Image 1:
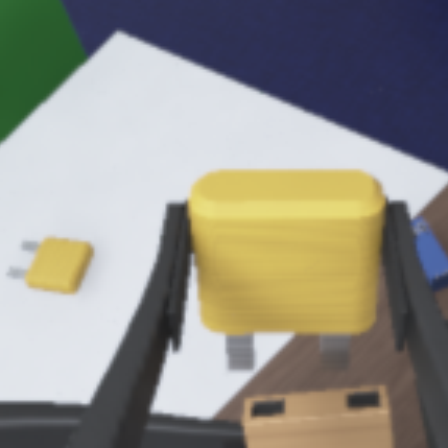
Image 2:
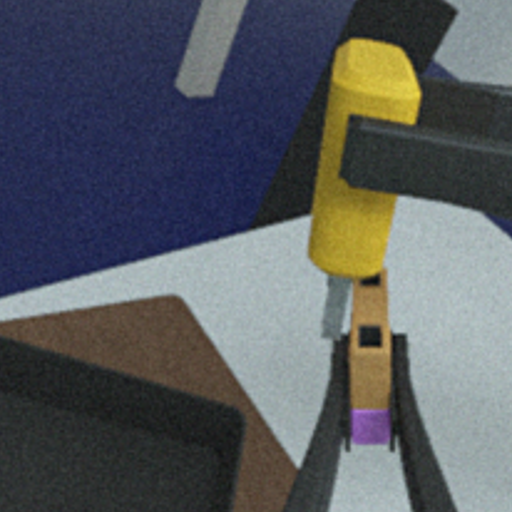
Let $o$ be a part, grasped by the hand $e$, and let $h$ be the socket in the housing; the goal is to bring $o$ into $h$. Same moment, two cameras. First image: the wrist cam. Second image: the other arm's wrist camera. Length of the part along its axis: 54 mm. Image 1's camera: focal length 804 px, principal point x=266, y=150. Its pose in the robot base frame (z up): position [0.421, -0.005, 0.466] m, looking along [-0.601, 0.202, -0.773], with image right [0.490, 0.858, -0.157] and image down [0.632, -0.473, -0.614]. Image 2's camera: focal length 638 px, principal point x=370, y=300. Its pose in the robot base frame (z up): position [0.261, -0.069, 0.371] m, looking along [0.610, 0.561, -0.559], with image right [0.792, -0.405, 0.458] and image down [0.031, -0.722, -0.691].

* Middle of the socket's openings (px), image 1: x=315, y=403
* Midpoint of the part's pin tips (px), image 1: x=287, y=366
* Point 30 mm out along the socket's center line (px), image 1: x=299, y=294
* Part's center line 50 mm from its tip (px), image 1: x=286, y=200
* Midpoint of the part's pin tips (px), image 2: x=332, y=305
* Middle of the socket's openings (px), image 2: x=370, y=305
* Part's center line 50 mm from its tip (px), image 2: x=373, y=79
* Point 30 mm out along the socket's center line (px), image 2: x=370, y=192
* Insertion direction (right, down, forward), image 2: [0.00, 0.79, 0.61]
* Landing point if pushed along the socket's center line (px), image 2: x=333, y=321
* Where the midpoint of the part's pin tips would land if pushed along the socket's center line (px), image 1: x=290, y=381
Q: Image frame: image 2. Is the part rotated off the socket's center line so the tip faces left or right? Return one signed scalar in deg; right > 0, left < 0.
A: -11
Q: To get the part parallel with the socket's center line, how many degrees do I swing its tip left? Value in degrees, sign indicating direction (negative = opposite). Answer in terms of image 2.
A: -11
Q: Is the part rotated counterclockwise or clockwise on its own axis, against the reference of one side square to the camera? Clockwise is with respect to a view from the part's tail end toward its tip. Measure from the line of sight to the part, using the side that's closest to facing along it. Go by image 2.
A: Counterclockwise
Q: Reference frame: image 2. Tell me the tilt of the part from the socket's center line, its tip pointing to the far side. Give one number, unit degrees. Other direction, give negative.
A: -7
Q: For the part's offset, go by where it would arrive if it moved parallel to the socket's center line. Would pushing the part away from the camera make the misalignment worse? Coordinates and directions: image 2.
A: No
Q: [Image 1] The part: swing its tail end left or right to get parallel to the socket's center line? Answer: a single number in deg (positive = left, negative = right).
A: 6
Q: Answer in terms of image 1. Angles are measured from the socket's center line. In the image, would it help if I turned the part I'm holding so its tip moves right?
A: Yes
